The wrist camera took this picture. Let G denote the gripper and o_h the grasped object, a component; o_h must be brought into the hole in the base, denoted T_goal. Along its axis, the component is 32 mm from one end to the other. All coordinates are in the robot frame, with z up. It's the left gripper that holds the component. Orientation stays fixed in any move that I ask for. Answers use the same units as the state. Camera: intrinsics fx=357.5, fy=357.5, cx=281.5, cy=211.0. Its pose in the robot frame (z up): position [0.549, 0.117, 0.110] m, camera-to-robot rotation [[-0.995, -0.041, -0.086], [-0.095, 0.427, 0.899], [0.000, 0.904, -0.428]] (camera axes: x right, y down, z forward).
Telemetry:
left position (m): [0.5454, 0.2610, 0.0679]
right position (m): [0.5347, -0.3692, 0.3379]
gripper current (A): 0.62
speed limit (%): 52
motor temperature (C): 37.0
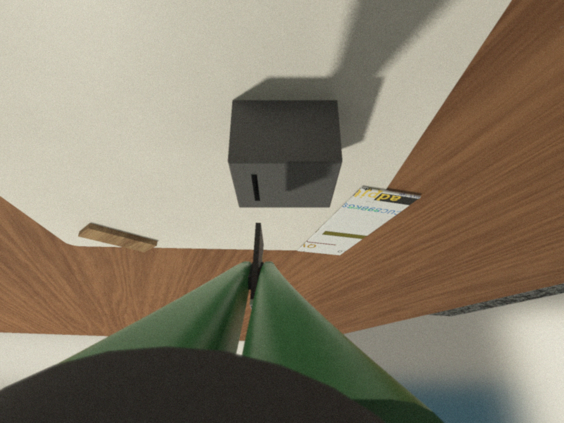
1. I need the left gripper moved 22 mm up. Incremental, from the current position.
[0.0000, 0.0000, 0.0220]

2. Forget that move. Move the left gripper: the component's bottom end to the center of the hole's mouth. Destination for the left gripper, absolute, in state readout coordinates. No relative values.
[0.5478, 0.2620, 0.0457]
